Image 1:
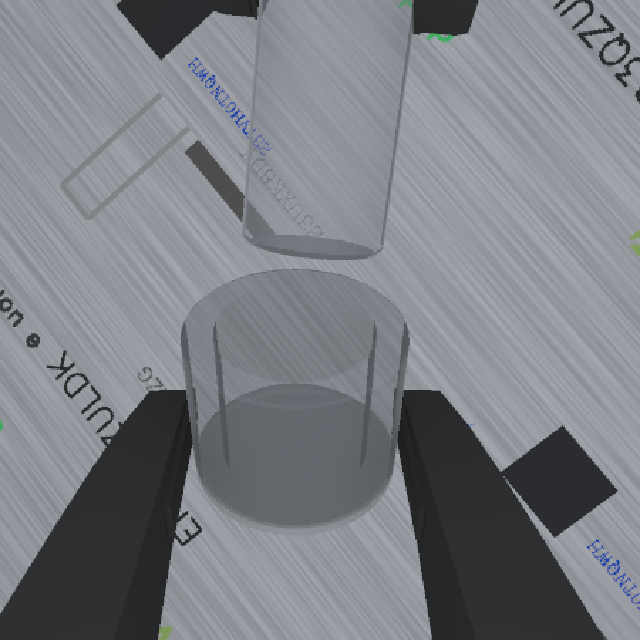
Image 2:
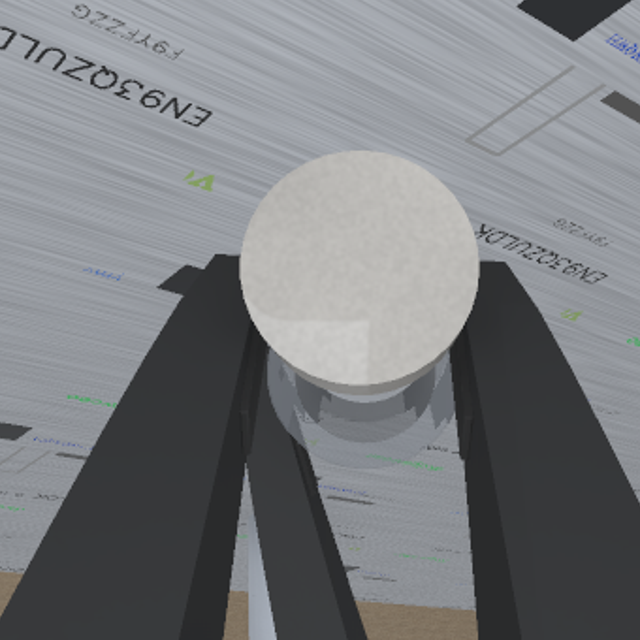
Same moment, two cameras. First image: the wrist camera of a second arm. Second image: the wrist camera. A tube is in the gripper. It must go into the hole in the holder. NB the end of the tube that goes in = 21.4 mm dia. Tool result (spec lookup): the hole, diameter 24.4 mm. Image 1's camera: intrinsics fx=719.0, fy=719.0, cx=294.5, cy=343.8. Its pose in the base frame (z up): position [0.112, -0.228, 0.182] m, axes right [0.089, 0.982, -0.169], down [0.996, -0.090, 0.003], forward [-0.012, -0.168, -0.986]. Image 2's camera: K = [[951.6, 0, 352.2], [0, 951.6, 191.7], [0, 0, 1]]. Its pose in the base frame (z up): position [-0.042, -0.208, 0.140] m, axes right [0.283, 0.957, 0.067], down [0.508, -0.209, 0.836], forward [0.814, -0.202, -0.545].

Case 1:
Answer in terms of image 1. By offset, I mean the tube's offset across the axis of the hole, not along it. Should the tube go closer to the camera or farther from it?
Closer

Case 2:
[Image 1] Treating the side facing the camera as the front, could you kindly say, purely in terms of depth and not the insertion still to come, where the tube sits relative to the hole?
Behind it

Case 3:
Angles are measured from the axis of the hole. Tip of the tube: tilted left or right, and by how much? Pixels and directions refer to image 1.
Left by 5°

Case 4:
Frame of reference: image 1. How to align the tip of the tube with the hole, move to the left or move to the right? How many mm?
left, 2.4 mm

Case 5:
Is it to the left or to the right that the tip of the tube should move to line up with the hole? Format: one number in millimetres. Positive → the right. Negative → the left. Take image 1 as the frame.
-2.4

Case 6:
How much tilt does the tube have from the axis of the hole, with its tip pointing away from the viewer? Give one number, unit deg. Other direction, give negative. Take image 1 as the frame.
-20

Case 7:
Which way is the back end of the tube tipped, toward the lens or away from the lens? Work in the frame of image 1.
Away from the lens
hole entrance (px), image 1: (294, 328)
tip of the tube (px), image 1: (311, 246)
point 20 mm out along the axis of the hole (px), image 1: (294, 207)
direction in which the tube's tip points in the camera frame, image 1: [-0.10, 0.95, 0.31]
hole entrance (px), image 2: (365, 373)
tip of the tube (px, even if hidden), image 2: (364, 335)
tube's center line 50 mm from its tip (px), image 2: (360, 273)
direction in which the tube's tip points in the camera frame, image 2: [0.02, 0.29, 0.96]
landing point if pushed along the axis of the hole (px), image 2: (364, 323)
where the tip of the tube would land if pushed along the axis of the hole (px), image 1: (311, 296)
